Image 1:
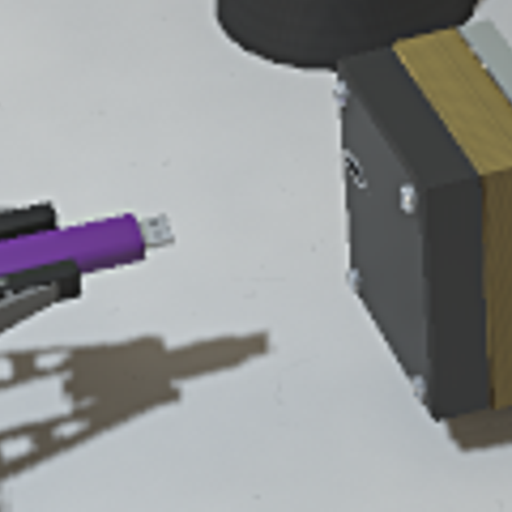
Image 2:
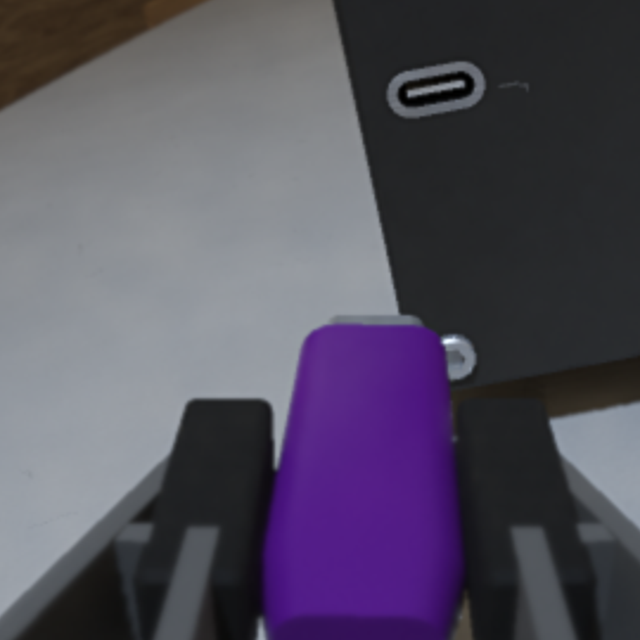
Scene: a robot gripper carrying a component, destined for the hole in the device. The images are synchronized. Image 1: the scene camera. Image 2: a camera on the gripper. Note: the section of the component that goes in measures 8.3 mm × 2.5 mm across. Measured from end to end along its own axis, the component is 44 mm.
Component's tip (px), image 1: (170, 229)
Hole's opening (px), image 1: (355, 169)
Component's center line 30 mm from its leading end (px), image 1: (37, 259)
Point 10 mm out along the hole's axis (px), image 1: (312, 180)
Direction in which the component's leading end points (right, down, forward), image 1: [0.95, -0.21, 0.22]
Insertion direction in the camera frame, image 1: [0.94, -0.24, 0.24]
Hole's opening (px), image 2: (436, 89)
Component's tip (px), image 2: (375, 327)
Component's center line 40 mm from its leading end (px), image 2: (359, 616)
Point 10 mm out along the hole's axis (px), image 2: (441, 107)
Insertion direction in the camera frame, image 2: [0.00, -0.42, 0.91]
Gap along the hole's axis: 40.4 mm
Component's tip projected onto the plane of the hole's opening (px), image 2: (372, 193)
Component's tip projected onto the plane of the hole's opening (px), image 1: (343, 186)

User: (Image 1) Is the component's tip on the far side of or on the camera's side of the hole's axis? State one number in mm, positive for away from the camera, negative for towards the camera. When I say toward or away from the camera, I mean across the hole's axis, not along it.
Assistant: 14.2

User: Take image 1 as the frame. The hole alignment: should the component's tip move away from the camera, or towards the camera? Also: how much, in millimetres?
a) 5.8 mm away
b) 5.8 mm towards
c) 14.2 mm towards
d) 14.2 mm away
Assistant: c

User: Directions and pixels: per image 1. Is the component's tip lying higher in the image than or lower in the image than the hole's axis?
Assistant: Lower

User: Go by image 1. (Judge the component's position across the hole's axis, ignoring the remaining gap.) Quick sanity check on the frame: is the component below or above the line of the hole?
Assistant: Below

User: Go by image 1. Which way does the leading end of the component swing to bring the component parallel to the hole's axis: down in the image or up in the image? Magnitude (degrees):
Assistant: Up, 1°

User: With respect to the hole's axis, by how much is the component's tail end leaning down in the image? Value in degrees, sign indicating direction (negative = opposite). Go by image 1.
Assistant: -1

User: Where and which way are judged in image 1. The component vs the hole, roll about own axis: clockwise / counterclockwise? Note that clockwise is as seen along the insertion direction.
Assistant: Clockwise

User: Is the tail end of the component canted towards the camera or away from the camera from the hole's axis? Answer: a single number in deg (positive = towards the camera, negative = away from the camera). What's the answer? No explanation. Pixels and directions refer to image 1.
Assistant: -1

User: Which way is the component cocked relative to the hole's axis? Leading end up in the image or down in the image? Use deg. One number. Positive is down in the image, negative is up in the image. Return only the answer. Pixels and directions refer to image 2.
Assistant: 0

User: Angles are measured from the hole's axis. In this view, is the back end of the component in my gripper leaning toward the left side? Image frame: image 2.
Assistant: Yes

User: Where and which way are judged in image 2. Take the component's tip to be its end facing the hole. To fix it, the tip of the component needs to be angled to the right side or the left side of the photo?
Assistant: It needs to be angled to the left side.
